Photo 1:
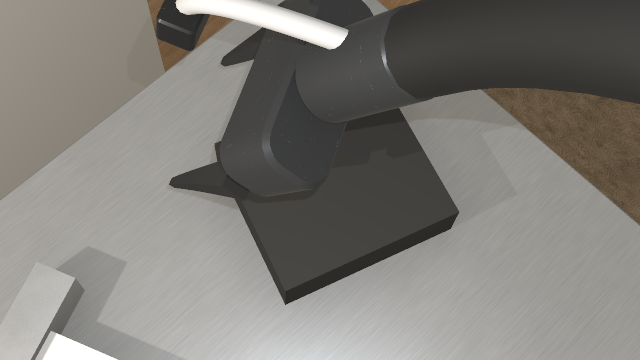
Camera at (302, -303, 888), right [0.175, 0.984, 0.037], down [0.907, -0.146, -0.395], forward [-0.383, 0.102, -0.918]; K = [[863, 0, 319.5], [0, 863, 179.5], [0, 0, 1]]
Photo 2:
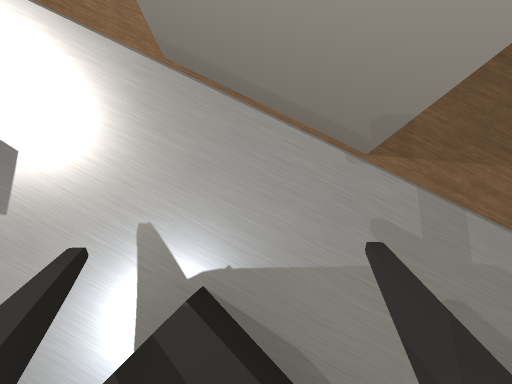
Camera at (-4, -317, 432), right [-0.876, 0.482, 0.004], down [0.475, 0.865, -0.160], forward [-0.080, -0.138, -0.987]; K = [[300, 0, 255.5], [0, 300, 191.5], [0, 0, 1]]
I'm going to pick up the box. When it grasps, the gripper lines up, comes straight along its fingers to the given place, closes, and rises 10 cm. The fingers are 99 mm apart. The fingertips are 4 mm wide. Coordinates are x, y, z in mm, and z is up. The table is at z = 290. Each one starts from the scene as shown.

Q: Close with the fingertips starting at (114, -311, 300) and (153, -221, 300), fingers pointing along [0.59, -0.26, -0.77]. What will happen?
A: It slips out of the fingers as they lift.

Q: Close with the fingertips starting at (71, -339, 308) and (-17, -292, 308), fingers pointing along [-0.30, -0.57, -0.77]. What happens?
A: It slips out of the fingers as they lift.
